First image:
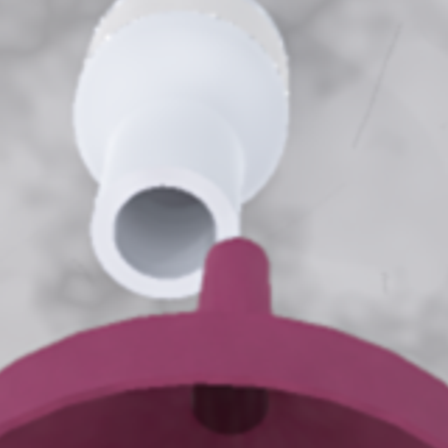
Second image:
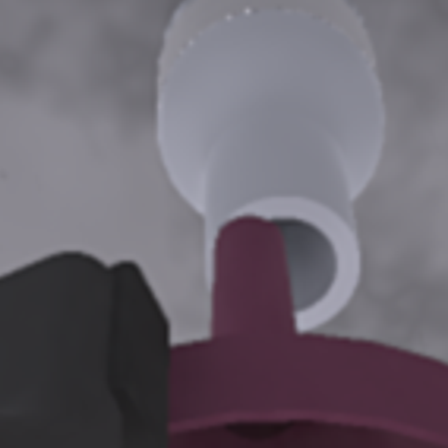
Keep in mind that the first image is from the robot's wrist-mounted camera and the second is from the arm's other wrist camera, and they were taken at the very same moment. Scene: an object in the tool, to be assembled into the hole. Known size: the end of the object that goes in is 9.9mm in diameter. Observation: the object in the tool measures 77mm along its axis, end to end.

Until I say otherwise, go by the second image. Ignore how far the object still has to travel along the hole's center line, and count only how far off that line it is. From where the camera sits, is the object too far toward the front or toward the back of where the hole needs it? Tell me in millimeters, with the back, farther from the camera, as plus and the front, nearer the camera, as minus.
-8.5 mm
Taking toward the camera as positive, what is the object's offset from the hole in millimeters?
8.5 mm
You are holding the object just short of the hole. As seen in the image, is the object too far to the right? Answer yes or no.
No
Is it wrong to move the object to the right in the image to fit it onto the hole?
No
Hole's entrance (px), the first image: (165, 233)
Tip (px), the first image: (236, 266)
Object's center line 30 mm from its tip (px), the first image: (230, 393)
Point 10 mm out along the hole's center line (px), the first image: (160, 268)
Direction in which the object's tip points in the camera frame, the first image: [0.00, -0.46, 0.89]
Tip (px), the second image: (249, 246)
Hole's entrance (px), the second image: (282, 266)
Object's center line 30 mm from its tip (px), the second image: (257, 395)
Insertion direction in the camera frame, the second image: [0.00, -0.58, 0.81]
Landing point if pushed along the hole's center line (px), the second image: (247, 204)
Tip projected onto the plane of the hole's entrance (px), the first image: (238, 230)
